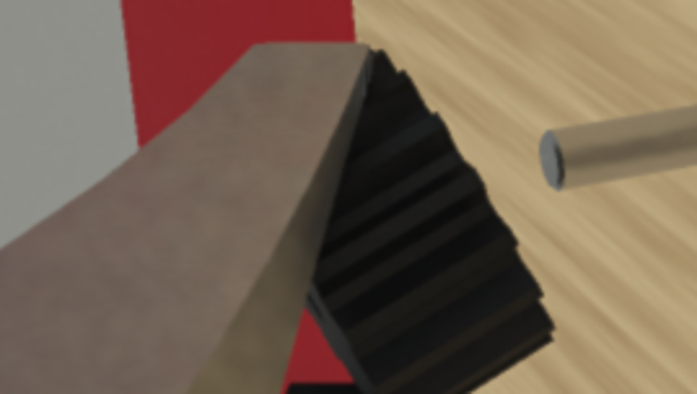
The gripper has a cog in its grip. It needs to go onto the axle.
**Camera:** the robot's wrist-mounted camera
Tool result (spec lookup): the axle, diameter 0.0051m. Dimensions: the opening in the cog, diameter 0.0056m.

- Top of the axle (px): (548, 161)
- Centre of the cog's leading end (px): (462, 195)
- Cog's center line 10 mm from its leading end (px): (350, 263)
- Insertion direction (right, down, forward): [0.90, -0.16, 0.40]
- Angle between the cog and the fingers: 64 degrees
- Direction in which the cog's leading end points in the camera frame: [0.82, -0.51, 0.27]
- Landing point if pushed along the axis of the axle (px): (567, 176)
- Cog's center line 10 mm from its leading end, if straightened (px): (336, 218)
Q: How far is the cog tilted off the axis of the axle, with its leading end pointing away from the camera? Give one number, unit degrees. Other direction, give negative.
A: -7
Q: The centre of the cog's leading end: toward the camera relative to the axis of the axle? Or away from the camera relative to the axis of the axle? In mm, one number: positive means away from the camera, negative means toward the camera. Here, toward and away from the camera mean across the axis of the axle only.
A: -3.9
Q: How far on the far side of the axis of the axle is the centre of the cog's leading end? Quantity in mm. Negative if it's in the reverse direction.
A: -3.9
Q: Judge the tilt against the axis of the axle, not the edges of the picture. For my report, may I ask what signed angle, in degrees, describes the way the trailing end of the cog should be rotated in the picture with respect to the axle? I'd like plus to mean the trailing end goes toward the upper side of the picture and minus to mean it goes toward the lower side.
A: +21°
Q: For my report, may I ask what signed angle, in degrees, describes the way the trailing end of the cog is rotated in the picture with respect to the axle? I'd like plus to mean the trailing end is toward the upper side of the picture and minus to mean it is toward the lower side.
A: -21°
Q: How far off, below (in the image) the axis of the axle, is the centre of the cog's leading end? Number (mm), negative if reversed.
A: 1.4
